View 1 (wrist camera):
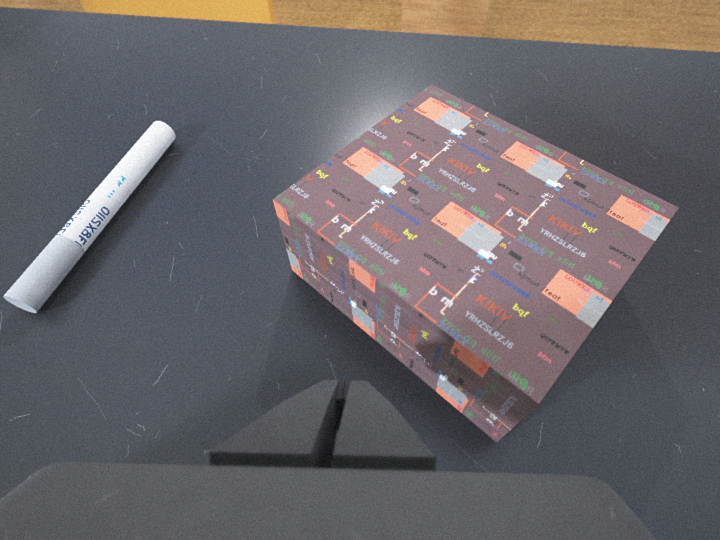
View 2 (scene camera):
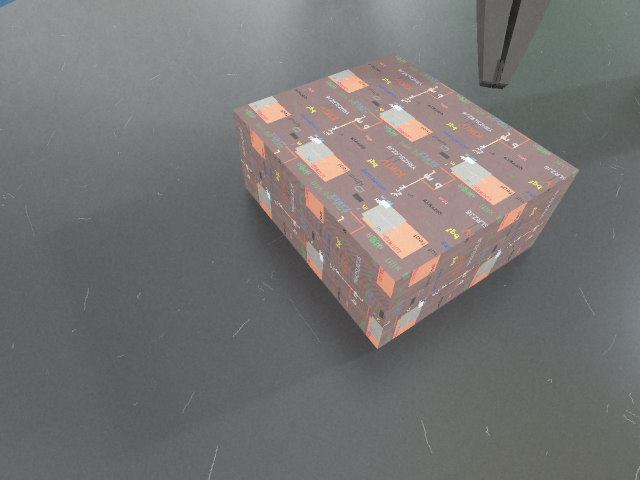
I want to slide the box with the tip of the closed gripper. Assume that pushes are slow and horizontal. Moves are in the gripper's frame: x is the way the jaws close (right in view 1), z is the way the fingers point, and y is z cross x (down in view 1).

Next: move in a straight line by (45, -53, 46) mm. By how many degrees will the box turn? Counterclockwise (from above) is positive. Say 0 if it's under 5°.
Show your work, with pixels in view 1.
The push goes from (345, 396) to (453, 240).
In view 1, it goes mostly up.
The center of mass is at (460, 242). Projected to the push's height, it's at (467, 219).
The push's line passes through the center of mass.
Pushing up, through the center of mass, slides it with almost no turn.
Answer: 0

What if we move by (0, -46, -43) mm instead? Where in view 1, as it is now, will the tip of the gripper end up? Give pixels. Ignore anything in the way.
(333, 289)

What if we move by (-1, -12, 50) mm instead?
(351, 325)

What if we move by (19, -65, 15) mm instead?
(400, 210)

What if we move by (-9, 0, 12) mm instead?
(322, 382)
